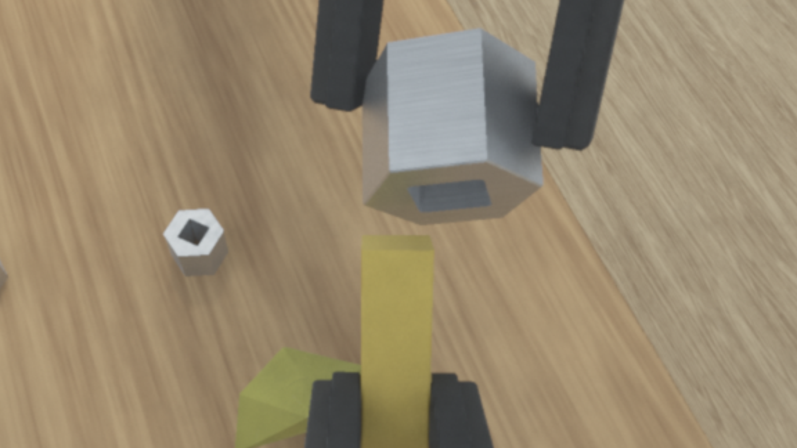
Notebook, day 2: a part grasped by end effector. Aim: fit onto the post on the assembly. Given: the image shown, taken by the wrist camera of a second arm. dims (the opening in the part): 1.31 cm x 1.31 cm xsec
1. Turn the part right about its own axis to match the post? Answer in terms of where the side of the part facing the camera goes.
Yes

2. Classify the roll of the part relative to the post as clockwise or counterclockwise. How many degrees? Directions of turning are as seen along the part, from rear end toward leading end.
14° clockwise

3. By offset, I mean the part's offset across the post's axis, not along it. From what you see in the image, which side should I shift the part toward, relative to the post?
The left

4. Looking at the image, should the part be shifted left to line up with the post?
Yes

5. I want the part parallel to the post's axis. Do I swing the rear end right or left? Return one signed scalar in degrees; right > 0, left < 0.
+3

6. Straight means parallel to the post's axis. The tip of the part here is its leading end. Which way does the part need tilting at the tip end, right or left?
Left

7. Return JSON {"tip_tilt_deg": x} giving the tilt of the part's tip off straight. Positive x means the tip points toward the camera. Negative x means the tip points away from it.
{"tip_tilt_deg": 31}

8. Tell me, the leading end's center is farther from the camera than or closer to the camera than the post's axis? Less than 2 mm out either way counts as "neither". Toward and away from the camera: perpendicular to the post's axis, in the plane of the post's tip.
neither

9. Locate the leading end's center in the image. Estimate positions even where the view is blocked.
(450, 196)

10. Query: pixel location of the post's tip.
(396, 242)

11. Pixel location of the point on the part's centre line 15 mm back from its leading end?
(447, 118)

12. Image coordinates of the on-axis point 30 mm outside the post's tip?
(399, 71)

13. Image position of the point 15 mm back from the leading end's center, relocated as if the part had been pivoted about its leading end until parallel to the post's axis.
(453, 109)

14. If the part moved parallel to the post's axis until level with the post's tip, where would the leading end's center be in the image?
(448, 244)
